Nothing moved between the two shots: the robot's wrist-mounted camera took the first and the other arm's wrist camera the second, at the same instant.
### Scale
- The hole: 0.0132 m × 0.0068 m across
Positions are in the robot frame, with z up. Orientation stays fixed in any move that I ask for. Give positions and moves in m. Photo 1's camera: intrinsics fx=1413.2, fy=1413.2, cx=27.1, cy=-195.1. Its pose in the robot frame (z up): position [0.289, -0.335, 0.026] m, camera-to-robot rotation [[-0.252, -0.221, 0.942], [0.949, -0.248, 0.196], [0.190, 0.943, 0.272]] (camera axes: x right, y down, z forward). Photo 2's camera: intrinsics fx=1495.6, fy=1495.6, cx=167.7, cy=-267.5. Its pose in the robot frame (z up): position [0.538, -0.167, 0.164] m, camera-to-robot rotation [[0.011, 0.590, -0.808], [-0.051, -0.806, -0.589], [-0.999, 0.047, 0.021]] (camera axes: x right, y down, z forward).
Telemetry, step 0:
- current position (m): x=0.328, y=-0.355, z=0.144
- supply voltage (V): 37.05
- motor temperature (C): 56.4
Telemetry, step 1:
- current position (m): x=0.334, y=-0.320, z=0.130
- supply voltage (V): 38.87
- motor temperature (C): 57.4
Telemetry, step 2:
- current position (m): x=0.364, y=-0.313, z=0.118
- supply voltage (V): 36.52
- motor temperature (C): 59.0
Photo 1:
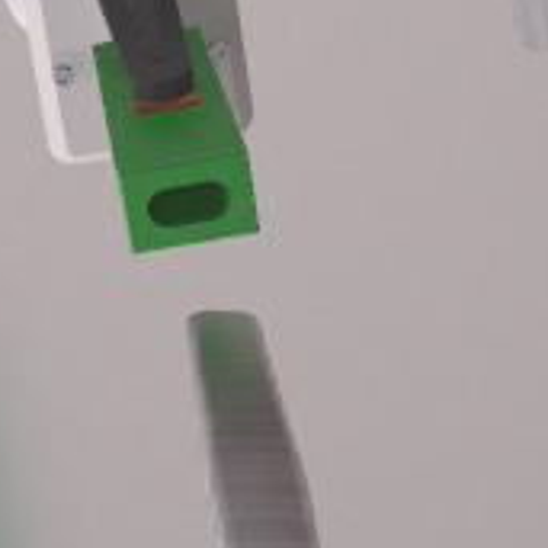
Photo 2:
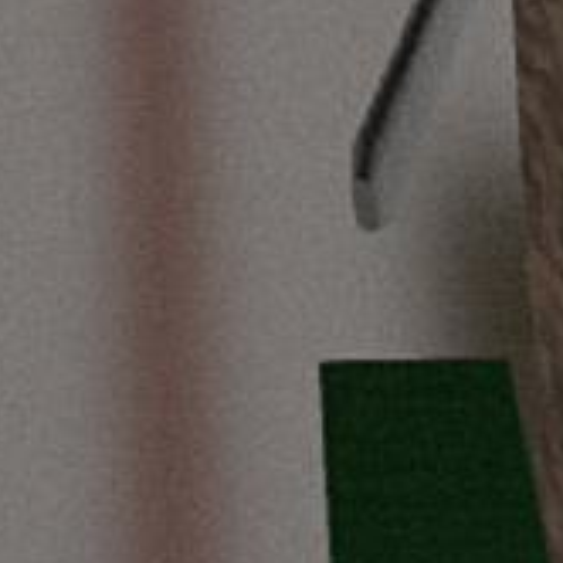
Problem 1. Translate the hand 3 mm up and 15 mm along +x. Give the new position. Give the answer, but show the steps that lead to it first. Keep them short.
Now at x=0.364, y=-0.313, z=0.118
Move by x=0.015, y=0.000, z=0.003
x: 0.364 + 0.015 = 0.379
y: -0.313 + 0.000 = -0.313
z: 0.118 + 0.003 = 0.121
=> x=0.379, y=-0.313, z=0.121

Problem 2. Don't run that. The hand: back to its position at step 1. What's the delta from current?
x=-0.030, y=-0.007, z=0.012
